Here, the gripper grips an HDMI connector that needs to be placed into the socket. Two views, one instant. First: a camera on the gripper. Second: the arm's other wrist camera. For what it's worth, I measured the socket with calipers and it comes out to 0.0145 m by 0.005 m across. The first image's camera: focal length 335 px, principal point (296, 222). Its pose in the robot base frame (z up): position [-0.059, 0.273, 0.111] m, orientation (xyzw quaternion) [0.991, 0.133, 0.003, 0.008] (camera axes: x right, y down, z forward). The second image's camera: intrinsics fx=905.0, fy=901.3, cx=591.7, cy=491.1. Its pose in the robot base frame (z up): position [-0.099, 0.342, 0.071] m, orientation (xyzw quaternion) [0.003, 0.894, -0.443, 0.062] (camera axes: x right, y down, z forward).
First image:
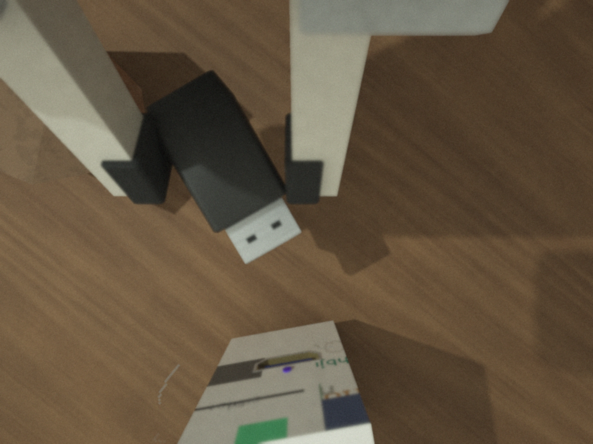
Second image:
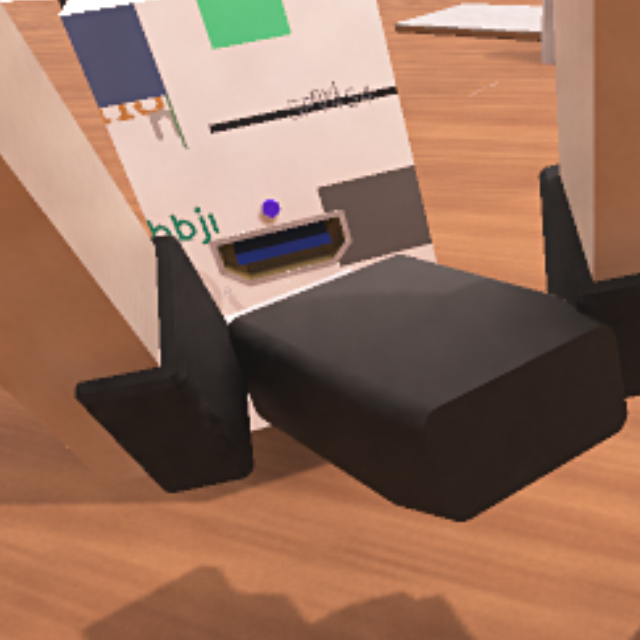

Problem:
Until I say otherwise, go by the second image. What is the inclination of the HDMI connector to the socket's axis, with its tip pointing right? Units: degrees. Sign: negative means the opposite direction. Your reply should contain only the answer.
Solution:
-19.7
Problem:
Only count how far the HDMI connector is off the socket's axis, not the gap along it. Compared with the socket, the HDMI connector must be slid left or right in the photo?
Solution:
Right
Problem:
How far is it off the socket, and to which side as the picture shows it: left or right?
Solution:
1.7 mm to the left
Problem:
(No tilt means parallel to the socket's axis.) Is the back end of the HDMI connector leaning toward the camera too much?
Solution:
Yes
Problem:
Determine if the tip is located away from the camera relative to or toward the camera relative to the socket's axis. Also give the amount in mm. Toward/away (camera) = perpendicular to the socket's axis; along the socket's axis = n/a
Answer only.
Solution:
toward, 3.0 mm
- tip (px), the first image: (274, 247)
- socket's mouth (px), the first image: (287, 359)
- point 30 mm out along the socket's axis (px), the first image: (265, 234)
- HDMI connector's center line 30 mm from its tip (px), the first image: (204, 127)
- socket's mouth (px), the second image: (285, 250)
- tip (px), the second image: (291, 315)
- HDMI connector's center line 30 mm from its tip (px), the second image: (467, 392)
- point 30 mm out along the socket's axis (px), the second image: (323, 351)
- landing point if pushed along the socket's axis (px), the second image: (262, 230)
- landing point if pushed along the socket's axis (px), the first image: (295, 364)
